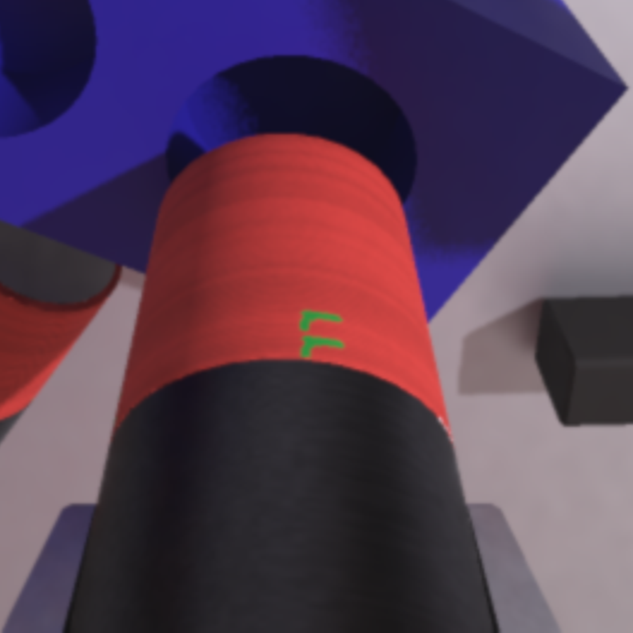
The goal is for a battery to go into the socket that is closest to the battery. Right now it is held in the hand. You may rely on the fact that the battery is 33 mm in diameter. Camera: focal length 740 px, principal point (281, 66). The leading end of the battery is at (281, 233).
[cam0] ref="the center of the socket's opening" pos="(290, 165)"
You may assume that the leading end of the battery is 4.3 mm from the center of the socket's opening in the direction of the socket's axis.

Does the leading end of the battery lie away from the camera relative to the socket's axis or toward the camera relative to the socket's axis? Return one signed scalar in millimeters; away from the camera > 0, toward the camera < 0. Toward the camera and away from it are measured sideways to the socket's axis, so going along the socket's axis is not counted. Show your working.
Tip at (281, 233), socket at (290, 165)
Gap along the axis ≈ 4.3 mm
Pushed straight in, it lands at (282, 212)
Its miss has a component of 47.3 px away from the camera
Scale that way ≈ 5.85 px/mm
Offset = 47.3 / 5.85 = 8.1 mm
So: +8.1
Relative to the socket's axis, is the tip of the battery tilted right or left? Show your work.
Tip at (281, 233)
30 mm back along its center line: (281, 443)
If it were straight, that would be at (271, 439)
The difference has a component of 10.2 px right
At about 10.15 px/mm, that's 10.2 / 10.15 = 1.0 mm
Its rear end leans asin(1.0 / 30) = 2° that way, so its tip points left
So: Left
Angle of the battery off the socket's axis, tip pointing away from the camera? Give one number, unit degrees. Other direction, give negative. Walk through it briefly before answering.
If it were straight, the battery would be seen about 41° from end-on
It's seen about 43° from end-on
Its rear end leans 43 - 41 = 2° away from the camera, so its tip points toward the camera
So: -2
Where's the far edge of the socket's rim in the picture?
(286, 259)
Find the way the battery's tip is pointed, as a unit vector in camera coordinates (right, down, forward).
[0.00, -0.50, 0.87]
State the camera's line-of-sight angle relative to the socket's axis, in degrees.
36 degrees
